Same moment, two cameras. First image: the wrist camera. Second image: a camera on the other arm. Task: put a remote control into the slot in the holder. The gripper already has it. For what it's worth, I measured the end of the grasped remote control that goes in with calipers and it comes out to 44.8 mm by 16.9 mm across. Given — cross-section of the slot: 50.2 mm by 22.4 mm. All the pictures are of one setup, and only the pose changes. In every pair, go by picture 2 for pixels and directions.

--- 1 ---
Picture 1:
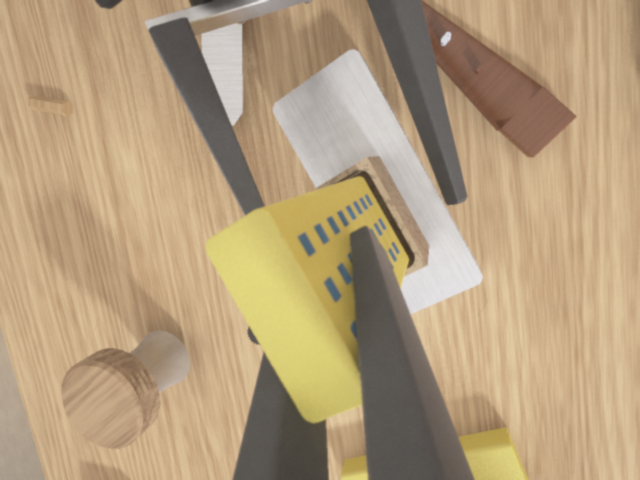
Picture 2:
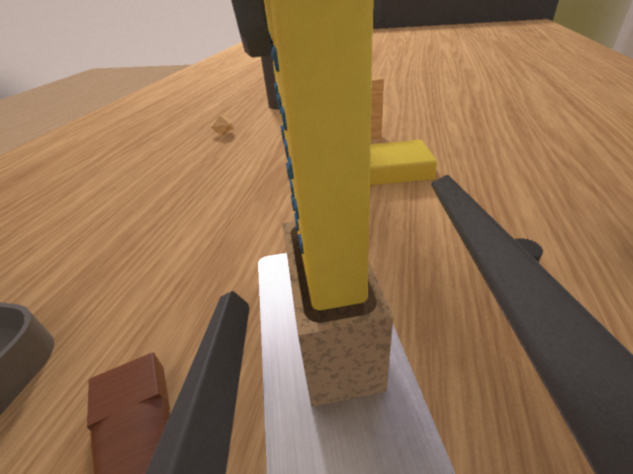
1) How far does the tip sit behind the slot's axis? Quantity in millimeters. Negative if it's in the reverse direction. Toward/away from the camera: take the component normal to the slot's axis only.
0.0
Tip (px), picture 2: [327, 257]
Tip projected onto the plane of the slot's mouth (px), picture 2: [328, 262]

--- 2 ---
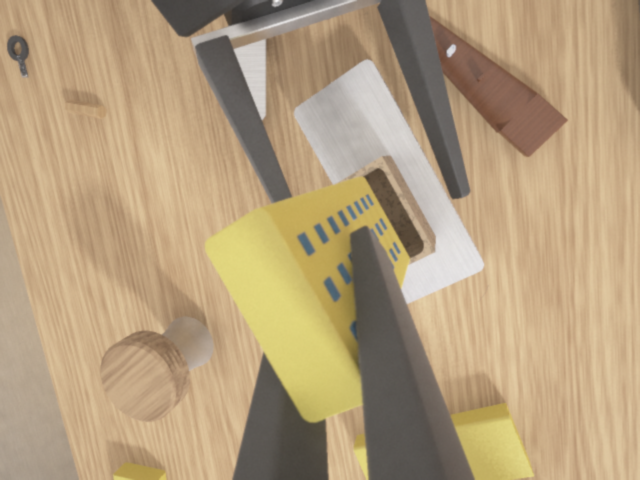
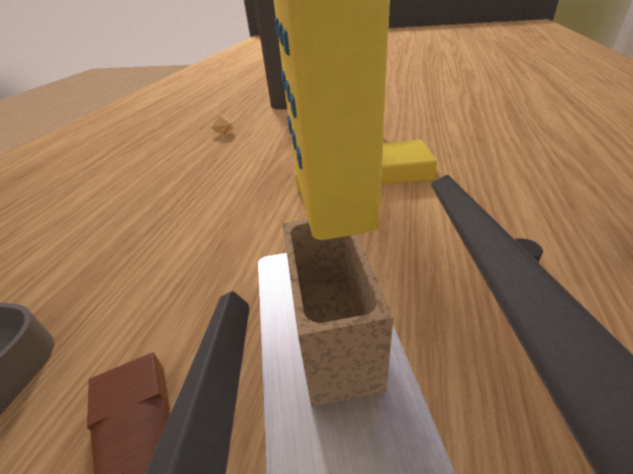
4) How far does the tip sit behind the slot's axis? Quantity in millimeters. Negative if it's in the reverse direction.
-1.0
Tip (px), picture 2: [330, 191]
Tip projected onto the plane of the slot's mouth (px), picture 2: [334, 263]
